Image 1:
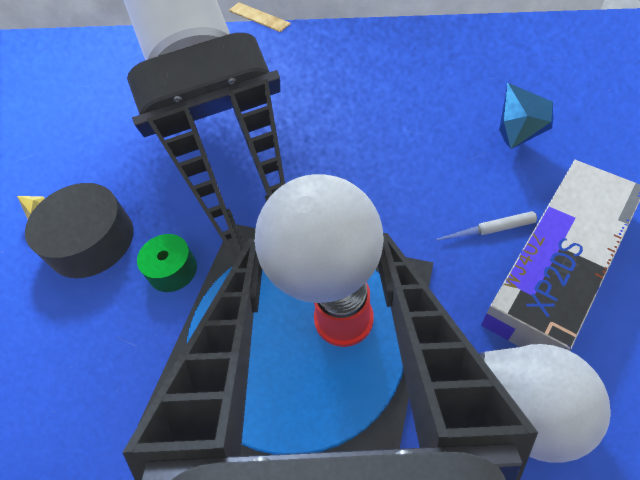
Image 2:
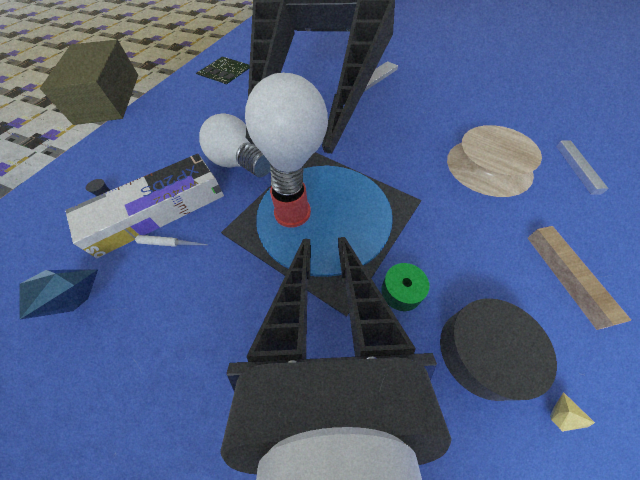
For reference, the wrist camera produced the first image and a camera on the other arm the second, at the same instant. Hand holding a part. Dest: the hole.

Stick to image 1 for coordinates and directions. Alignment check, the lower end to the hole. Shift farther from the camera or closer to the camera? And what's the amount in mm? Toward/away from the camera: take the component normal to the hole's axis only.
1.5 mm farther
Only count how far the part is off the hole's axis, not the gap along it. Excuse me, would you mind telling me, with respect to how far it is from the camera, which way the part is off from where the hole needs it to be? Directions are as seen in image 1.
Too near the camera
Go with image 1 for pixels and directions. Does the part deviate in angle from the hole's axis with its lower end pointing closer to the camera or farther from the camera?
farther
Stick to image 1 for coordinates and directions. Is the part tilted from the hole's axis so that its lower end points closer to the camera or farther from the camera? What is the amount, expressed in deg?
4 degrees farther
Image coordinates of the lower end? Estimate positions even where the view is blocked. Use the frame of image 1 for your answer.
(342, 292)
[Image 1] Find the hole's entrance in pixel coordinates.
(341, 294)
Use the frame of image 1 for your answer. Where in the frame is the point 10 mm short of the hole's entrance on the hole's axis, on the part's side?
(340, 285)
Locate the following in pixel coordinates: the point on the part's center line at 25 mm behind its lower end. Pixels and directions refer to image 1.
(333, 271)
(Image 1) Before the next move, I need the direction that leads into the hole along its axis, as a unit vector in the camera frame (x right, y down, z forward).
[0.08, 0.55, 0.83]
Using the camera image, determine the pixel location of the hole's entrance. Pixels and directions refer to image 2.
(288, 189)
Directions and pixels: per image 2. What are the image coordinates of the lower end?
(287, 184)
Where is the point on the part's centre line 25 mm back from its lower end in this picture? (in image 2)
(287, 160)
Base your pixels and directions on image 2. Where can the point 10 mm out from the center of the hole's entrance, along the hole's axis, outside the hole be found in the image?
(286, 181)
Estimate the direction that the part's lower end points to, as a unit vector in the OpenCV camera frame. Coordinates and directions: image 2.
[-0.12, 0.55, 0.83]
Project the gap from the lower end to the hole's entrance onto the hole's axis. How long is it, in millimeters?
4.5 mm
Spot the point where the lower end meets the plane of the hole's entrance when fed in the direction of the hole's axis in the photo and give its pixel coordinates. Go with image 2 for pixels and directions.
(287, 188)
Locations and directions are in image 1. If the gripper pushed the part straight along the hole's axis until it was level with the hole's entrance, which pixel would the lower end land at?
(343, 296)
